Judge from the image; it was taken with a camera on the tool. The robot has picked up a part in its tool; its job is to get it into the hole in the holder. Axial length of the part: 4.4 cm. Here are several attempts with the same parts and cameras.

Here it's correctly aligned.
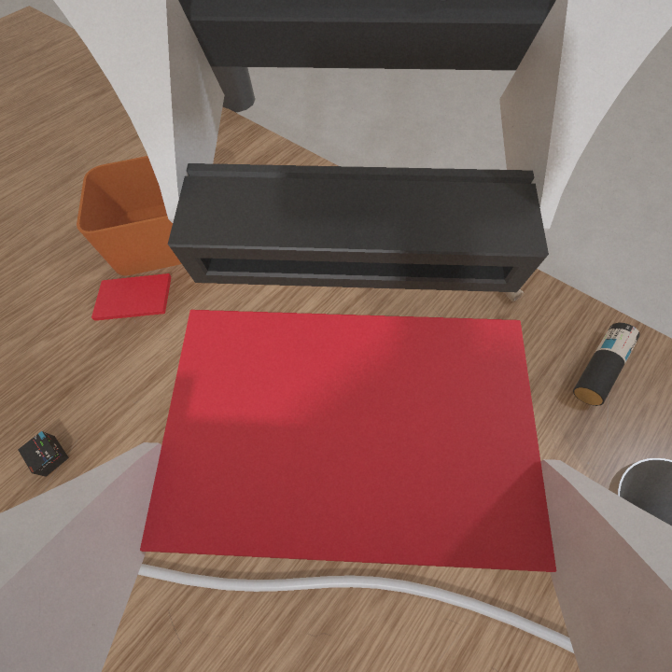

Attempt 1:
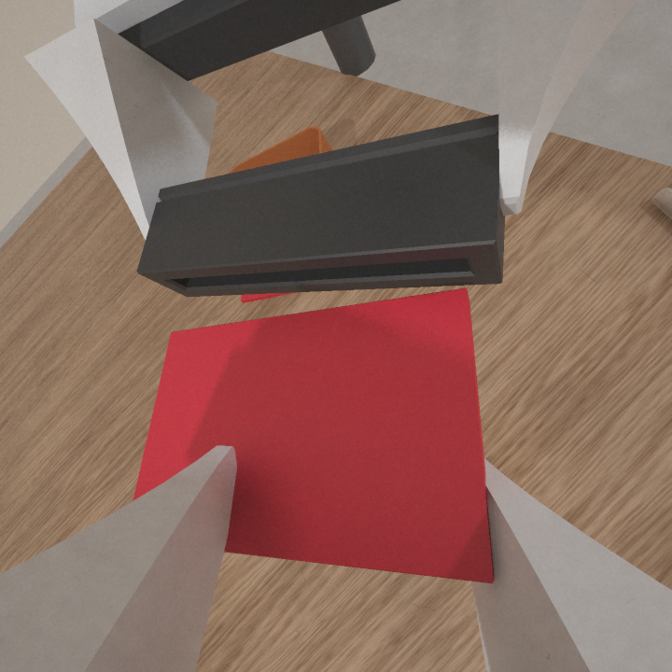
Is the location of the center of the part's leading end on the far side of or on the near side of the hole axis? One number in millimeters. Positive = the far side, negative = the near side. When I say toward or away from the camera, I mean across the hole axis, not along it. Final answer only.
4
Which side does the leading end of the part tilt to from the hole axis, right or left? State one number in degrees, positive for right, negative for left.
-4
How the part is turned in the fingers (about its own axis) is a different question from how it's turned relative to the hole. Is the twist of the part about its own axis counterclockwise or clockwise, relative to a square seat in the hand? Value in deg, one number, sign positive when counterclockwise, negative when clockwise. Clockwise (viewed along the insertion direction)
22
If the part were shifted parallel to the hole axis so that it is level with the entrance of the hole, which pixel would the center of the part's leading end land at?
(306, 287)

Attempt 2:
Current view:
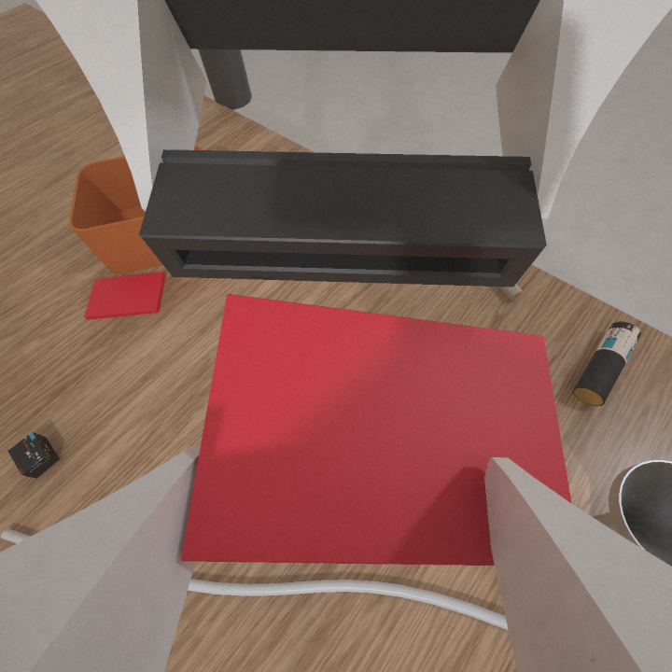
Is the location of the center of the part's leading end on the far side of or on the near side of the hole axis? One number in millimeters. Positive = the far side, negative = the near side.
6
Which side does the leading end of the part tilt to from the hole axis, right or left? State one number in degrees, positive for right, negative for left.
0
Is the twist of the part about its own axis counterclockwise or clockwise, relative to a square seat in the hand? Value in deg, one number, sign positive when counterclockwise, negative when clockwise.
-13
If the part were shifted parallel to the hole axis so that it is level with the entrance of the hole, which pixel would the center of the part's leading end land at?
(392, 278)

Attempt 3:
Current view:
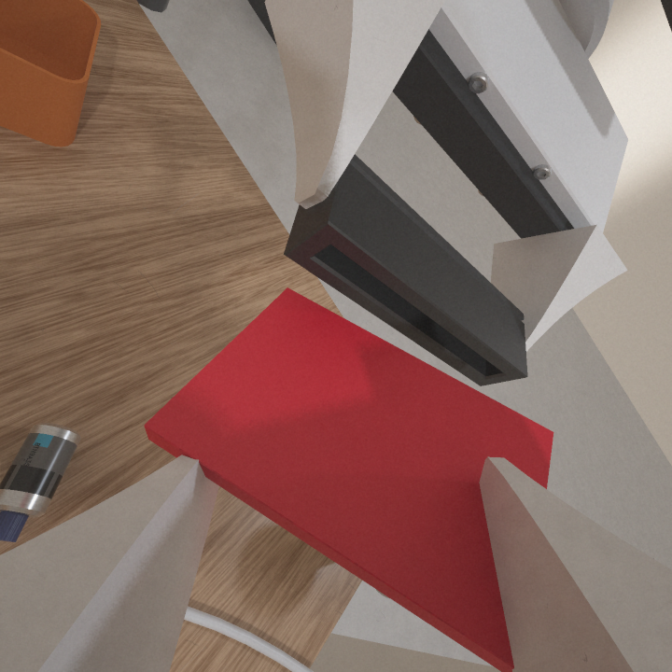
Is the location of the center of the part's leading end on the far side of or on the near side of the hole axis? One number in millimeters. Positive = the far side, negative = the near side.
-4
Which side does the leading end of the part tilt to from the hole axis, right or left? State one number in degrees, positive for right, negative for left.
15
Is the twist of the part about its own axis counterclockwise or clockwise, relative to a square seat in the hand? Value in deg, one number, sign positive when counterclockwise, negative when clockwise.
-14
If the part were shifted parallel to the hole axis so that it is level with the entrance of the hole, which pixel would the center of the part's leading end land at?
(413, 316)

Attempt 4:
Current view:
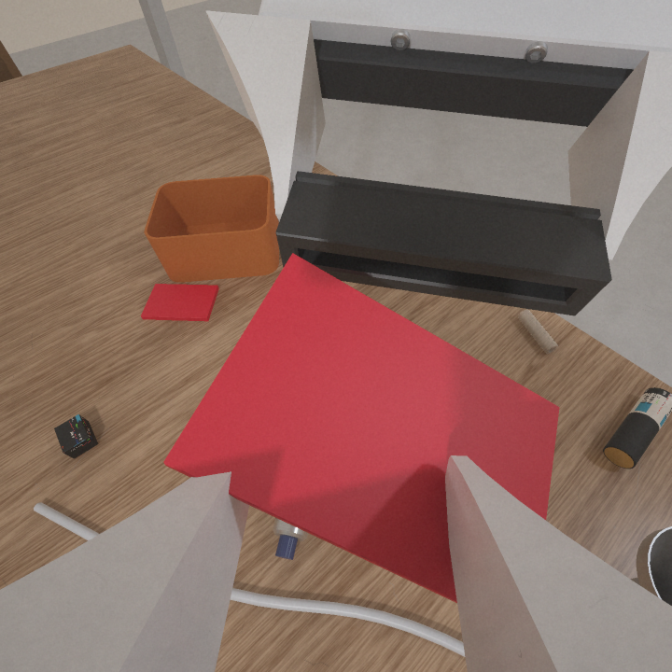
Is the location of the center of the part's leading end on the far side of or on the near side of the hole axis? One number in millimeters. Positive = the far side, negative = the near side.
-4
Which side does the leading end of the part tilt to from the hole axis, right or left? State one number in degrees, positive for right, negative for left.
11
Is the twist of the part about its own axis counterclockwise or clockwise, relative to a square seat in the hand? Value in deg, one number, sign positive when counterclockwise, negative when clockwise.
-22
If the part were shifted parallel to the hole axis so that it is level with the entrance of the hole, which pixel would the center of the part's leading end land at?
(433, 267)

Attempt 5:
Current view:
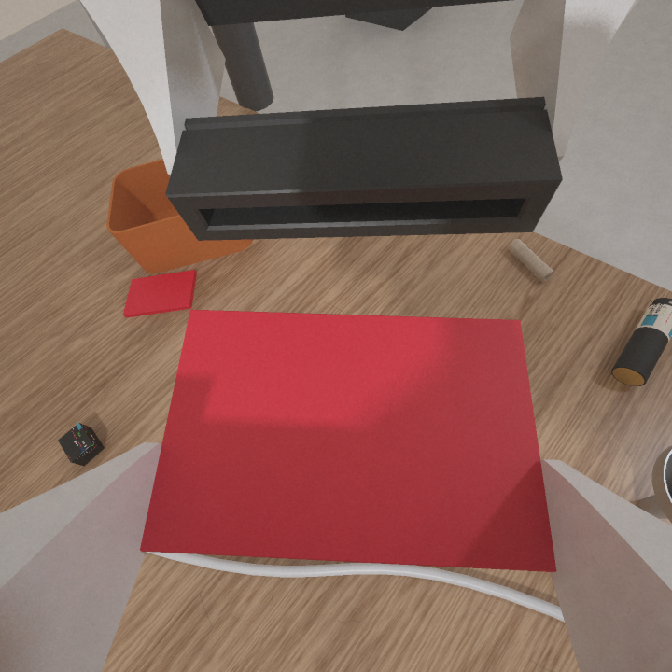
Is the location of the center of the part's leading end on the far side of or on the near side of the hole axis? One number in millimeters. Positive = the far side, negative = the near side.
7
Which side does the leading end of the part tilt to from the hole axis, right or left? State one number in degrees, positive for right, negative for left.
0
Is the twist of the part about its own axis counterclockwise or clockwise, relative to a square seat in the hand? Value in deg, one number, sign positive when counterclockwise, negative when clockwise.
0
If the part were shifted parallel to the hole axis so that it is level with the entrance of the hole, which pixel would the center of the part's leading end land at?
(355, 236)

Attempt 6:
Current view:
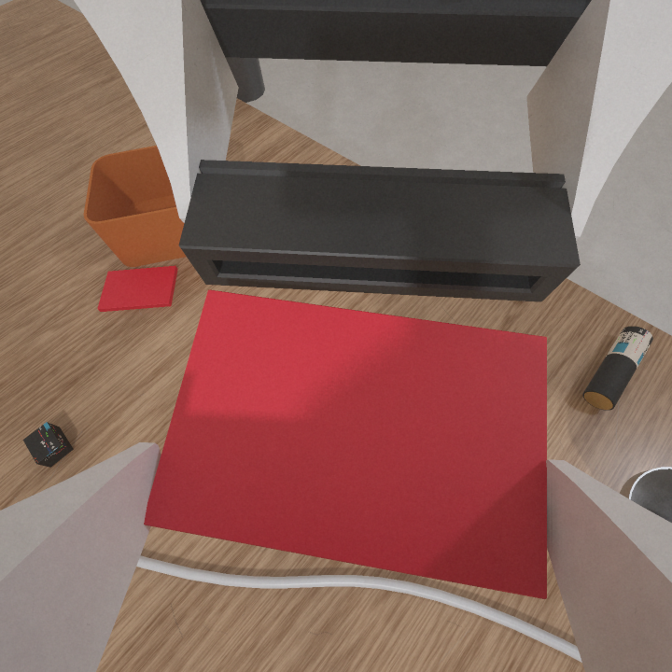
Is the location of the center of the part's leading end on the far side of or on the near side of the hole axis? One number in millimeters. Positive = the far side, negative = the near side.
0
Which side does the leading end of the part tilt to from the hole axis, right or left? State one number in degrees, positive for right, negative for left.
5
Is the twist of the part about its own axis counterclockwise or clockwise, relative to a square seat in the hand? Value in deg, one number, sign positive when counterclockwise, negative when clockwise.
0
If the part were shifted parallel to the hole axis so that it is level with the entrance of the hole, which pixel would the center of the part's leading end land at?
(373, 277)

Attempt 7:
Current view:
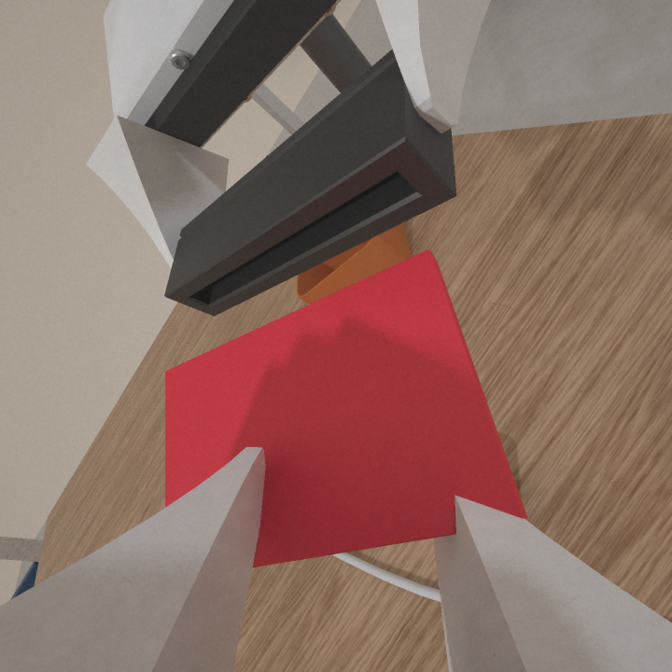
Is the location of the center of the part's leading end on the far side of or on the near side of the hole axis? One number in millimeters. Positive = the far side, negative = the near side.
2
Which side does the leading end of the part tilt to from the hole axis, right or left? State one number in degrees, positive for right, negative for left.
-13
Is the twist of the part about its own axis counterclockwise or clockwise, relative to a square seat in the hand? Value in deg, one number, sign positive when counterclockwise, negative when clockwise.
28
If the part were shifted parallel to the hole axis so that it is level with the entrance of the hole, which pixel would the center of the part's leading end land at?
(290, 267)
